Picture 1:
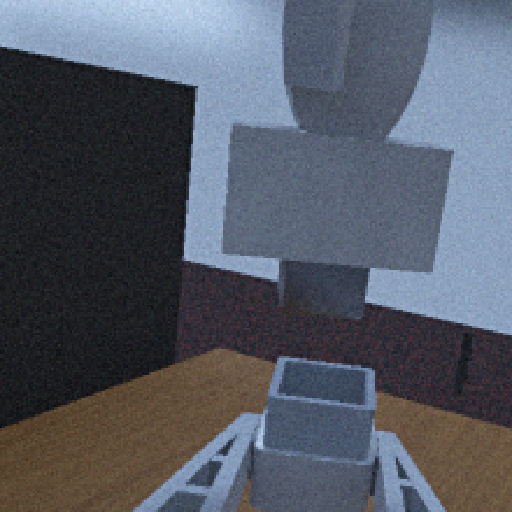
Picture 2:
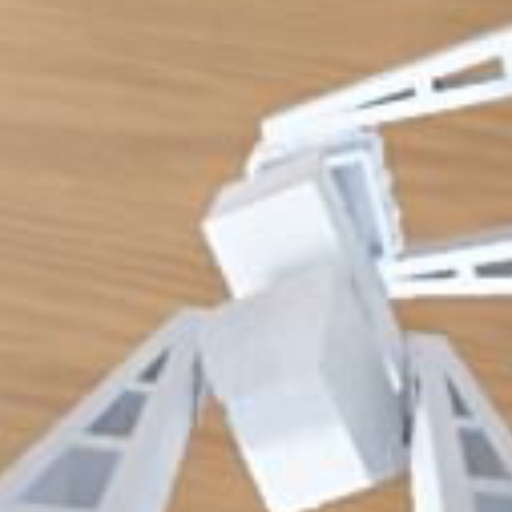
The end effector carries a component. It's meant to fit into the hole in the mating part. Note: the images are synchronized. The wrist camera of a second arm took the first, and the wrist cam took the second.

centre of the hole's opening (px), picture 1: (324, 381)
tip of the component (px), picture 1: (317, 304)
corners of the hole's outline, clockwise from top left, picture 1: (286, 360), (366, 371), (366, 405), (277, 393)
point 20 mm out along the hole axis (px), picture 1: (336, 285)
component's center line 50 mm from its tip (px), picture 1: (353, 19)
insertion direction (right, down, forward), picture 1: [-0.12, 0.93, 0.36]
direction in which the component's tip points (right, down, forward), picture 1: [-0.12, 0.93, 0.34]
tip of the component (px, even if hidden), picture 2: (325, 265)
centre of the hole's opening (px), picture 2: (324, 220)
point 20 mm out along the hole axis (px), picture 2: (321, 253)
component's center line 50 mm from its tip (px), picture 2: (306, 387)
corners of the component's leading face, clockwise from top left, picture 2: (265, 241), (350, 206), (385, 288), (302, 321)
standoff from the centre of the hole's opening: 15.8 mm
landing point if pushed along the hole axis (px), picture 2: (327, 238)
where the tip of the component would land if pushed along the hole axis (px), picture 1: (308, 379)

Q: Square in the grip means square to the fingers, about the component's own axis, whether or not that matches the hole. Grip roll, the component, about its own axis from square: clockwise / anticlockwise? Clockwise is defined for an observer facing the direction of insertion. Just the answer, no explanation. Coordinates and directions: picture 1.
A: anticlockwise

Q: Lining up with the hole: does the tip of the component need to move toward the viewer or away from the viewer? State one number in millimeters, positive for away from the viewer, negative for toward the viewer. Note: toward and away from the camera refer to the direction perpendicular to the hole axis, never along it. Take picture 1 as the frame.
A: -0.1

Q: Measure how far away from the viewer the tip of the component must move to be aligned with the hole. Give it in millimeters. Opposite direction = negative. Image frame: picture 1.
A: -0.1

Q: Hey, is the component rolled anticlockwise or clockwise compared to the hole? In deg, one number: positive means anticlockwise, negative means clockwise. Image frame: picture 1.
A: 9.5

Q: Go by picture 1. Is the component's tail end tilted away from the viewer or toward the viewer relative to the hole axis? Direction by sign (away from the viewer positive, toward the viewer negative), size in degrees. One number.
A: 1.4

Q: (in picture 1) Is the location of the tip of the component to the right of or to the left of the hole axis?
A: left

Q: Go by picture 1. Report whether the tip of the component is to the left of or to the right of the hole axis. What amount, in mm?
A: left, 3.1 mm

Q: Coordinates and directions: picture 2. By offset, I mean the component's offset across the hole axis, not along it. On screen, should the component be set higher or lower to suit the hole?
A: higher

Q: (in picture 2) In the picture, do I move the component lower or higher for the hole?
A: Move it higher in the picture.
